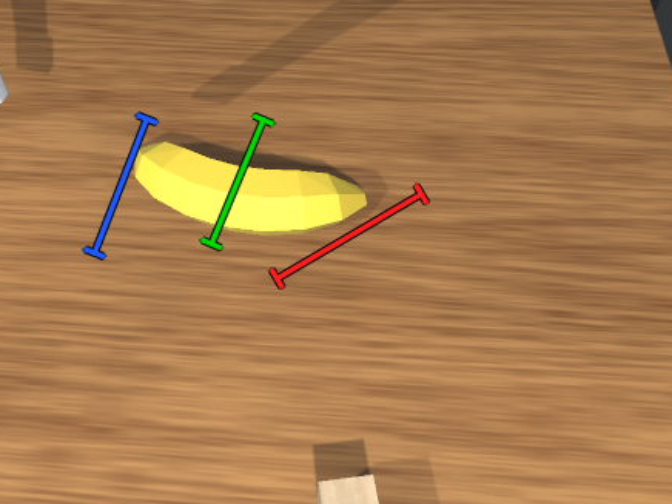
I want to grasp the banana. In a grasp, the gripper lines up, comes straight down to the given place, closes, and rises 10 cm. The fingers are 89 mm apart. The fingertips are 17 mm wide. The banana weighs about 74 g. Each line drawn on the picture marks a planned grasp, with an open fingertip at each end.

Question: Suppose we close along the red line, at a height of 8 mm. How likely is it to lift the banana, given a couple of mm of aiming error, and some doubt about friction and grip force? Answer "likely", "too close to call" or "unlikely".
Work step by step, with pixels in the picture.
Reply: Open fingertips: [276, 278] and [421, 194]
Way in: clear.
The fingers overlap it by 5 mm from their tips.
They meet a corner or a slope.
That's too steep for friction to hold.
Answer: unlikely
